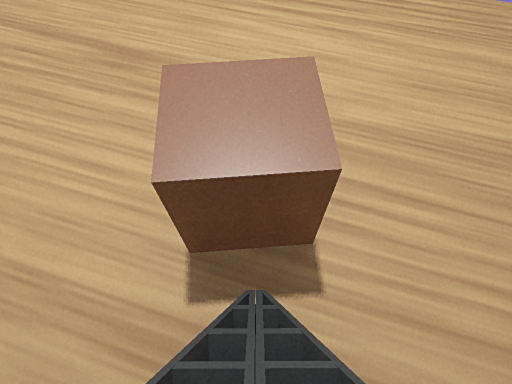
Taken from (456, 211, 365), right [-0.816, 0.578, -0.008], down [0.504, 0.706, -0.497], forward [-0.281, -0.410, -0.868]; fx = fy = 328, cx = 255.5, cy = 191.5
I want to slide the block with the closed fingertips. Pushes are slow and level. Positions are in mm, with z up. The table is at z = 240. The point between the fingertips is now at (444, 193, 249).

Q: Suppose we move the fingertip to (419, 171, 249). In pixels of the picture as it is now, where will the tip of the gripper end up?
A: (274, 218)

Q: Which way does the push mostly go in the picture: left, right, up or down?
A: up

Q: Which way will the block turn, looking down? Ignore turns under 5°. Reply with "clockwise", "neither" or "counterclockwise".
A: counterclockwise

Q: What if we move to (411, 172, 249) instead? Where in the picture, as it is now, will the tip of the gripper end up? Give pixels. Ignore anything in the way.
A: (294, 210)
